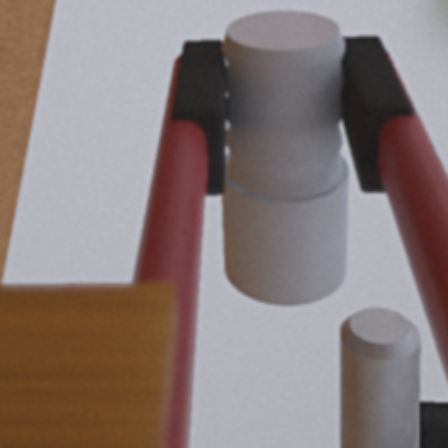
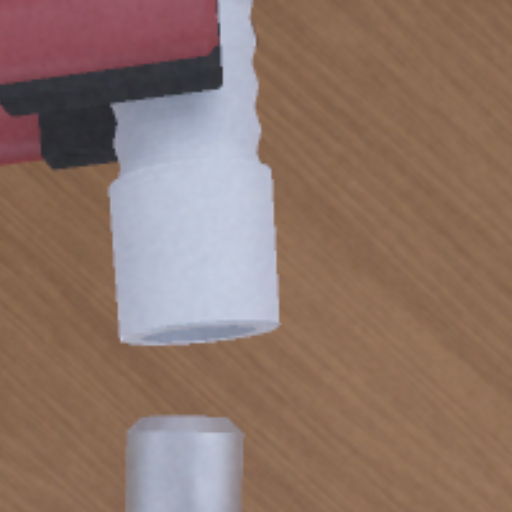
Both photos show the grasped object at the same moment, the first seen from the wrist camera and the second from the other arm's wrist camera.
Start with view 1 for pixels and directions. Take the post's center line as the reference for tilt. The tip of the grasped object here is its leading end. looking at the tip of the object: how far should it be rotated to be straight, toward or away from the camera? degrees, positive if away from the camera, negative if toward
-5.1°

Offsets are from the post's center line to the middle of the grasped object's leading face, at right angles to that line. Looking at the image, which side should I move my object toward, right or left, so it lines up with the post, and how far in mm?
Right, 16.3 mm

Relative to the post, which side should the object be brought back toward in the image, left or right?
Right
